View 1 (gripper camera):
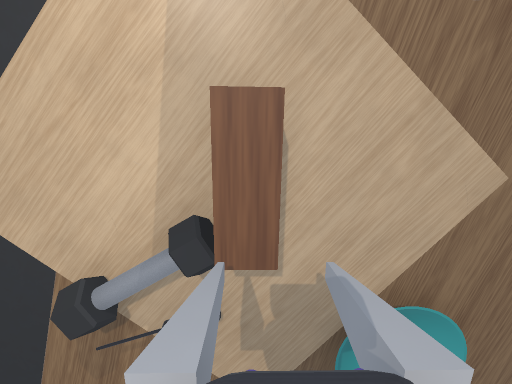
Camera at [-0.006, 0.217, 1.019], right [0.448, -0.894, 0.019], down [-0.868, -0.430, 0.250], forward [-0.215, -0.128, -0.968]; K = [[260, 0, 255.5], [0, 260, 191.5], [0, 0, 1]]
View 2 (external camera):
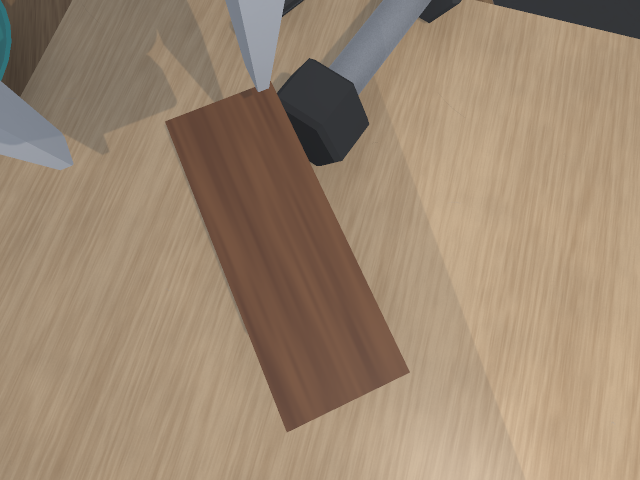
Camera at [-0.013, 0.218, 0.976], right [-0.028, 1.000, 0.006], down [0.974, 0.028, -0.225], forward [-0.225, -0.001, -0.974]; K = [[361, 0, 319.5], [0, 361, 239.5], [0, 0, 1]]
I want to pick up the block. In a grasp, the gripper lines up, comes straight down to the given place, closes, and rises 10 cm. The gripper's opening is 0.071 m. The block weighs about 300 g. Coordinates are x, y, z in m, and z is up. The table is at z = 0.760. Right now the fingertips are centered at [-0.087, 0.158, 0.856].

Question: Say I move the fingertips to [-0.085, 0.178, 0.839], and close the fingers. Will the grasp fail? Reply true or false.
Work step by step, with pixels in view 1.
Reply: Open fingertips: [203, 244] and [297, 244]
Their height above the table: 0.079 m
Way in: clear.
Between the pads: nothing. They close 0.006 m short of it.
Answer: true

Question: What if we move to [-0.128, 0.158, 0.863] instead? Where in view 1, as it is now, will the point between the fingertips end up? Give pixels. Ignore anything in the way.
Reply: [249, 322]

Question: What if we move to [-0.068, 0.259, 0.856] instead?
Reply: [149, 184]

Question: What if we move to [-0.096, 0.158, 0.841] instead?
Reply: [268, 268]

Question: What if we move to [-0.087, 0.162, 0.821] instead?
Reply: [267, 245]

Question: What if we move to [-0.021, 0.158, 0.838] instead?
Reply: [316, 181]

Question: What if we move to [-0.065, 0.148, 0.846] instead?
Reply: [299, 243]

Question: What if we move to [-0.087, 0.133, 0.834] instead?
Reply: [300, 267]
